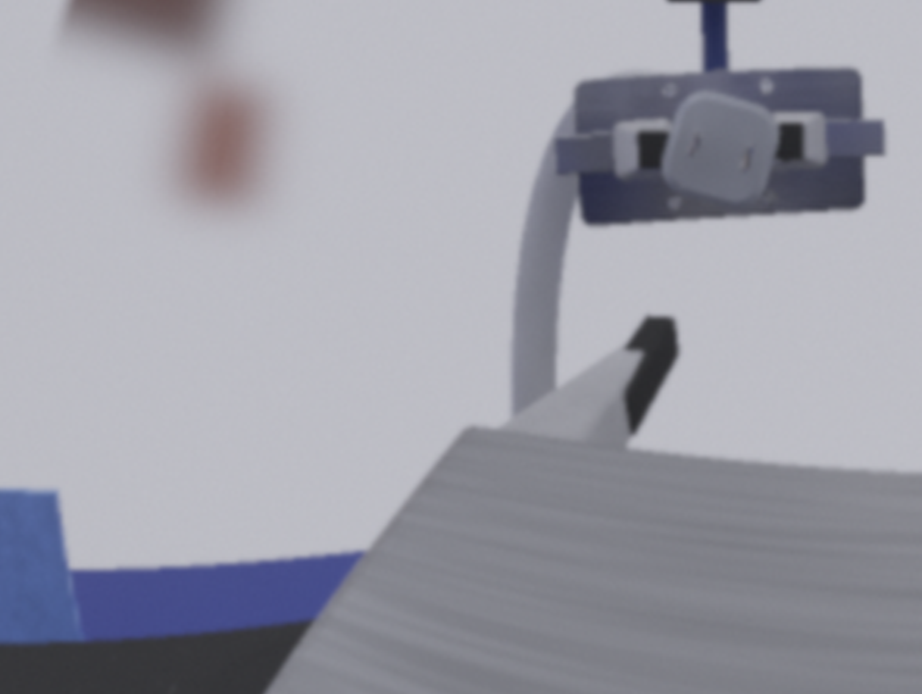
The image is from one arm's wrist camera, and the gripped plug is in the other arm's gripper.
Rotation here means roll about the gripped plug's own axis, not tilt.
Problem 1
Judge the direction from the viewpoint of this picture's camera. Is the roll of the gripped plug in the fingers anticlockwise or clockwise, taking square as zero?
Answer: clockwise
